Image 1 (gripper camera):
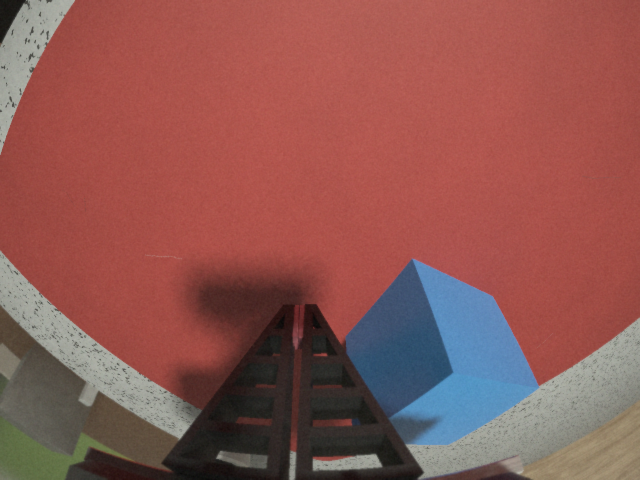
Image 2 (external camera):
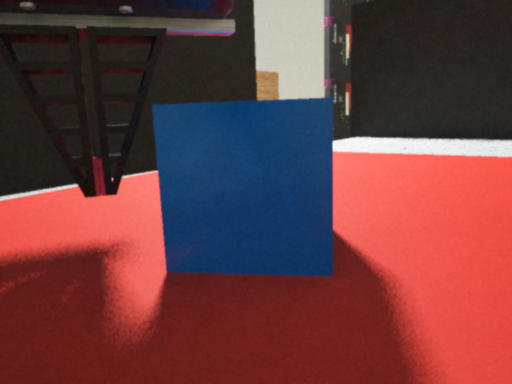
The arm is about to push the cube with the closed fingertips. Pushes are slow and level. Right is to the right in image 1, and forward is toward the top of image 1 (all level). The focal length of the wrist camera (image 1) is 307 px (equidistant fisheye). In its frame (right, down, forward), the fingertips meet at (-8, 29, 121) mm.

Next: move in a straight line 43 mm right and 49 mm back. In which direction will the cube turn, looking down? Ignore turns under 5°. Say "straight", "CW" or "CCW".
CCW

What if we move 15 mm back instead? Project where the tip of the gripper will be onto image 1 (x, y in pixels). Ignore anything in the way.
(302, 334)

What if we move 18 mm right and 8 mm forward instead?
(346, 296)
